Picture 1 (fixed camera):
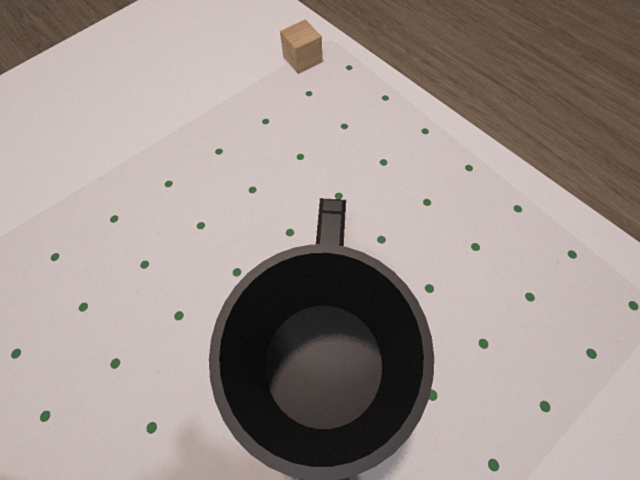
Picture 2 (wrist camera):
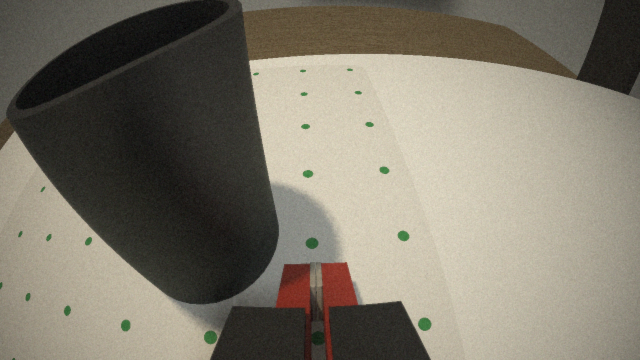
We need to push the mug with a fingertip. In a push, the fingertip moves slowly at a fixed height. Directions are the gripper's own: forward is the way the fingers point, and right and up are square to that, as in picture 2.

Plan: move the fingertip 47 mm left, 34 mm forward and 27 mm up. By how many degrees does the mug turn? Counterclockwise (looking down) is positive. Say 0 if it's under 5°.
22

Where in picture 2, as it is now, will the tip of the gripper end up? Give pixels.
(221, 198)

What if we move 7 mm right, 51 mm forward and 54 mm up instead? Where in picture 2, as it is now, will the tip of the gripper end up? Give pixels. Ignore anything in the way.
(324, 140)

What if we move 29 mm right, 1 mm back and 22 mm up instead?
(389, 225)
